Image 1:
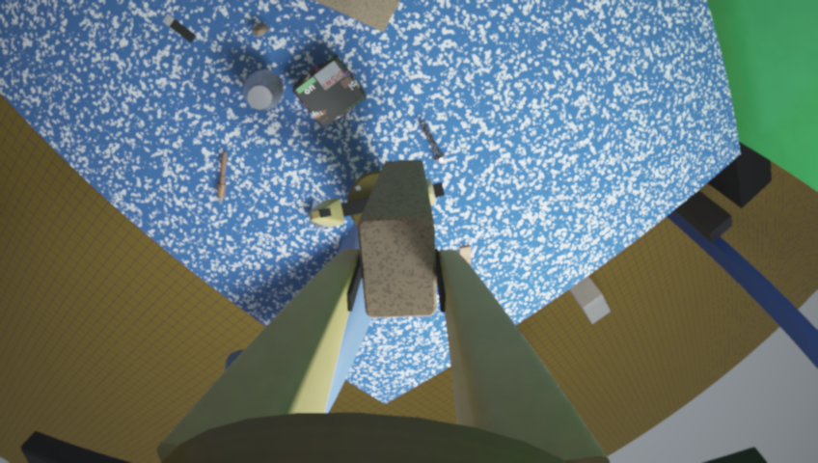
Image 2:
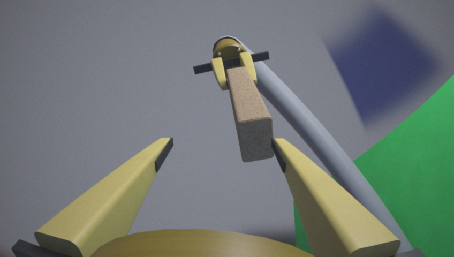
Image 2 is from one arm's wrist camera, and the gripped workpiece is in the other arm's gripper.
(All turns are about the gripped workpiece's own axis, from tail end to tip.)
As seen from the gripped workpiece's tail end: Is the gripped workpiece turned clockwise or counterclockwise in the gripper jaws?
Counterclockwise

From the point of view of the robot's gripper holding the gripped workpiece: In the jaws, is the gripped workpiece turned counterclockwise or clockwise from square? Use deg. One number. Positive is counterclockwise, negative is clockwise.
+3
